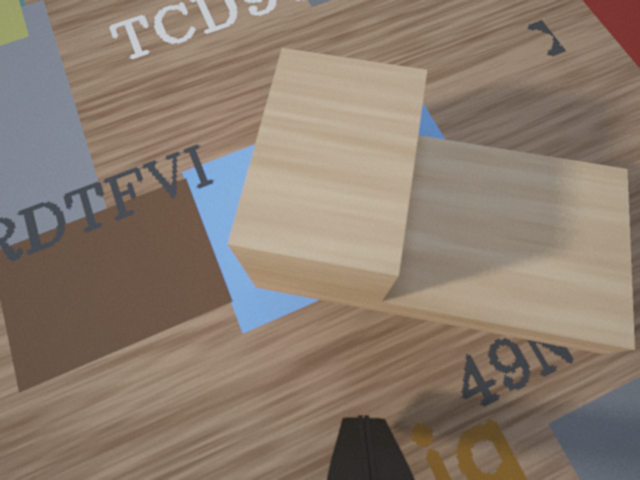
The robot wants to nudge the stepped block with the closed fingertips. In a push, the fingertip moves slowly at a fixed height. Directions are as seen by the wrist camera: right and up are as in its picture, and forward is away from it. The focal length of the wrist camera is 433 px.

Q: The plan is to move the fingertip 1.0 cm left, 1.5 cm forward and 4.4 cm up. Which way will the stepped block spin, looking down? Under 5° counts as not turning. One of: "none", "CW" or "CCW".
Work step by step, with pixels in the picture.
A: The push goes from (362, 429) to (322, 250).
In the picture, it goes mostly up.
The center of mass is at (398, 209). Projected to the push's height, it's at (394, 218).
The push's line passes left of the center of mass.
Pushing up, left of the center of mass, turns it clockwise.
Answer: CW
